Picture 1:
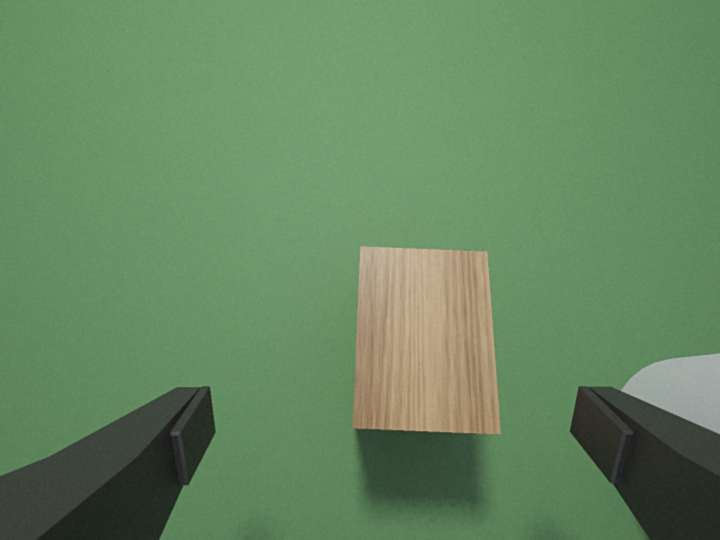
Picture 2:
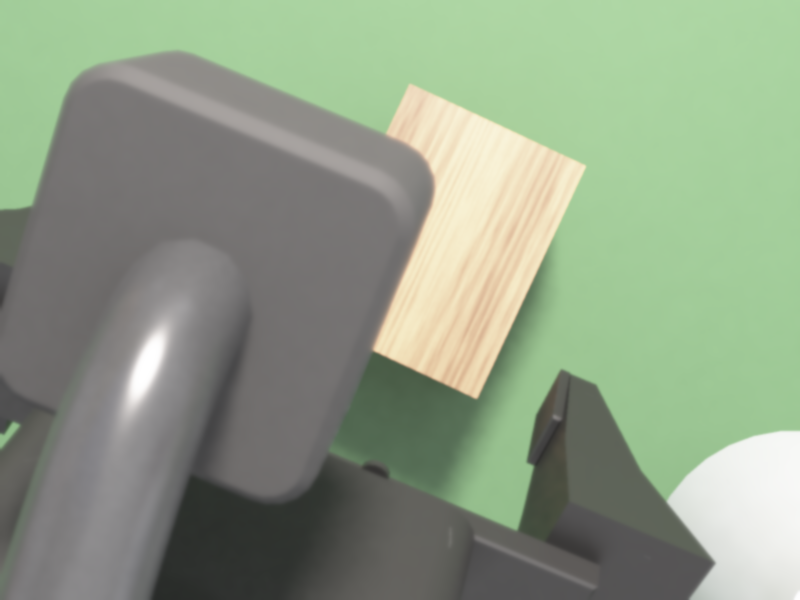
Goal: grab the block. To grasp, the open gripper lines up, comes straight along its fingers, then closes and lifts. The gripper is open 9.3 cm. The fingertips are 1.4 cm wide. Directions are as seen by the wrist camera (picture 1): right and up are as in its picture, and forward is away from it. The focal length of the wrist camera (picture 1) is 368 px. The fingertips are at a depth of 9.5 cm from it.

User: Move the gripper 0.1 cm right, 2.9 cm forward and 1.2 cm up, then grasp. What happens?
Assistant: It's held firmly, and lifts cleanly.

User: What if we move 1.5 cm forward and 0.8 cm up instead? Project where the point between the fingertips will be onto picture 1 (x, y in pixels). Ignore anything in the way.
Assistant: [389, 362]

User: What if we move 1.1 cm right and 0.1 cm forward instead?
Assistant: [435, 407]

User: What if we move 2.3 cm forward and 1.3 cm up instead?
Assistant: [387, 341]

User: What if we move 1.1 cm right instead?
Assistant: [438, 408]

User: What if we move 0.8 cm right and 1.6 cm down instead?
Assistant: [424, 470]

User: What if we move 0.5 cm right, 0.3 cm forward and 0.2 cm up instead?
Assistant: [412, 397]
